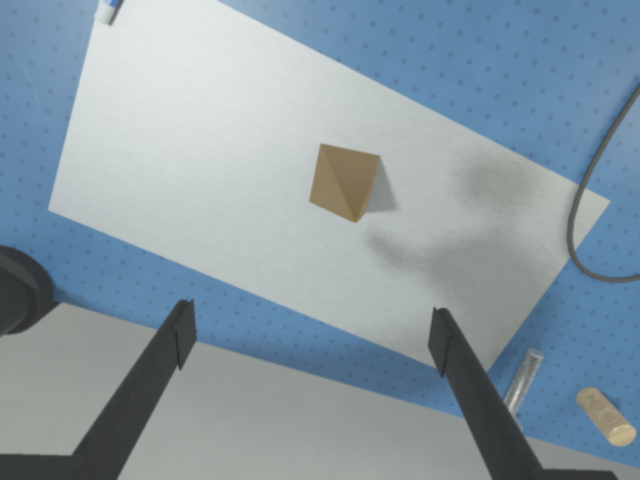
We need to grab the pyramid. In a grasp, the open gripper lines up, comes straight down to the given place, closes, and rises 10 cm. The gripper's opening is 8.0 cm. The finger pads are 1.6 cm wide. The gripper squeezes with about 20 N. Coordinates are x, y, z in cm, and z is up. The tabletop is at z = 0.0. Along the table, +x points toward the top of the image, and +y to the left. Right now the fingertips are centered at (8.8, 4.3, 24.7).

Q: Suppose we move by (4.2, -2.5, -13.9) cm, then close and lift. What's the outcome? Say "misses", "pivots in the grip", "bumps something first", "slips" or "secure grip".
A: misses

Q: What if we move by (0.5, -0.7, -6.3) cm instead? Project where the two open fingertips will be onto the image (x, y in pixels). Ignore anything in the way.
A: (246, 242) and (412, 247)

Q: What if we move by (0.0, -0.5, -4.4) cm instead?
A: (234, 267) and (415, 273)

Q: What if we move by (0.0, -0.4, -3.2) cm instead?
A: (227, 279) and (419, 285)

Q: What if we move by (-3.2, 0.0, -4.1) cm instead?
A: (228, 335) and (401, 340)
